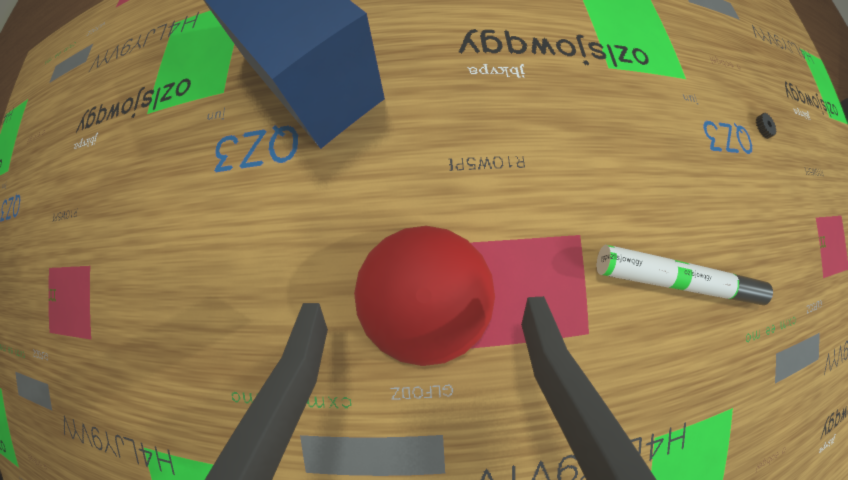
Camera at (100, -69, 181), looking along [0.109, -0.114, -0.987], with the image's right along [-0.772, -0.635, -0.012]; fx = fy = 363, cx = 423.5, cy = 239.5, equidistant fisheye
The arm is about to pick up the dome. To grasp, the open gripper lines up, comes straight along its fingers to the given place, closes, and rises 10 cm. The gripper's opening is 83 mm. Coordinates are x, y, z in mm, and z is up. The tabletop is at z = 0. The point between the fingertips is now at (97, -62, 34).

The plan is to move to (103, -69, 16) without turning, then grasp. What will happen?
It's held firmly, and lifts cleanly.

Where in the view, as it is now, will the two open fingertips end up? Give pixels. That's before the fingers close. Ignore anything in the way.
(334, 295) and (514, 290)
